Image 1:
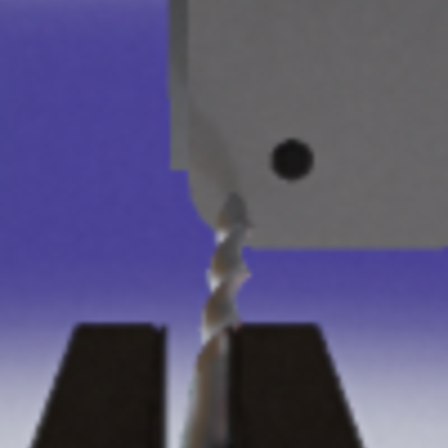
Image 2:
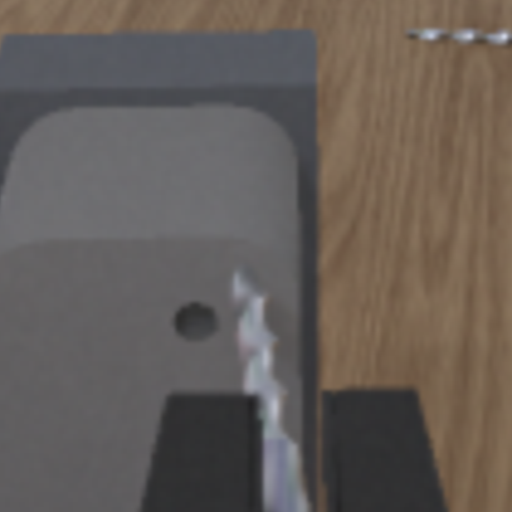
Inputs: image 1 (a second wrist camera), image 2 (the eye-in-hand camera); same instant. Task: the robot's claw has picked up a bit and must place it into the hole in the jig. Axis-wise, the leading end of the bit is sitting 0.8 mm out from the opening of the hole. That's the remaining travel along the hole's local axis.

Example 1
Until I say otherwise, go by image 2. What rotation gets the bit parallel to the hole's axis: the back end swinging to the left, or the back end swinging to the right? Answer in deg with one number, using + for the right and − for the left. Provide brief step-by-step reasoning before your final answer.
Leading end at (248, 280)
30 mm back along its center line: (272, 434)
If it were straight, that would be at (243, 463)
The difference has a component of 27.3 px to the right
At about 12.35 px/mm, that's 27.3 / 12.35 = 2.2 mm
Its back end leans asin(2.2 / 30) = 4° that way, so its leading end points to the left
=> -4
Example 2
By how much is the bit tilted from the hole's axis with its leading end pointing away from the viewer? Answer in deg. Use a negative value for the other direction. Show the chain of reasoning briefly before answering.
If it were straight, the bit would be seen about 29° from end-on
It's seen about 24° from end-on
Its back end leans 29 - 24 = 5° toward the viewer, so its leading end points away from the viewer
=> +5
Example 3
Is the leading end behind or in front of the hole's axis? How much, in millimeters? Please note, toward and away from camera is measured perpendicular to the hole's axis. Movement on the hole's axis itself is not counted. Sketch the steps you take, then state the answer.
Image 2: leading end at (248, 280), hole at (195, 322)
Image 1: leading end at (238, 209), hole at (292, 160)
Let g be the gap along the axis, d the offset away from image 2's camera, and s the offset to the right in image 2
s ≈ 4.8 mm
In image 2 it looks -4.1 mm out along the axis: 0.5 g + 0.86 d - 0.02 s = -4.1
In image 1 it looks 4.0 mm out along the axis: 0.32 g - 0.92 d - 0.21 s = 4.0
Solving: g = 0.8 mm, d = -5.1 mm
=> 5.1 mm in front
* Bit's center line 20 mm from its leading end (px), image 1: (225, 306)
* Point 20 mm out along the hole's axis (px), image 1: (303, 234)
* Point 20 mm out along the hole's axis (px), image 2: (186, 441)
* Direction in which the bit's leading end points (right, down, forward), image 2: [-0.15, -0.23, 0.96]
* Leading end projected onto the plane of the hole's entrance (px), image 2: (248, 276)
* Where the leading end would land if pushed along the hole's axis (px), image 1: (238, 207)
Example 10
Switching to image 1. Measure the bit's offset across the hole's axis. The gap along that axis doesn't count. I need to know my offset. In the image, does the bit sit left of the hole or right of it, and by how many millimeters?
Left of it, 5.6 mm
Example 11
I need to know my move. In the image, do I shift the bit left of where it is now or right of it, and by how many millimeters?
Right of it, 5.6 mm
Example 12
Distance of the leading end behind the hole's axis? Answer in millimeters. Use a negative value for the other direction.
+4.2
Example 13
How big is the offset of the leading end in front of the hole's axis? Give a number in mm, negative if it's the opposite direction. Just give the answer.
-4.2
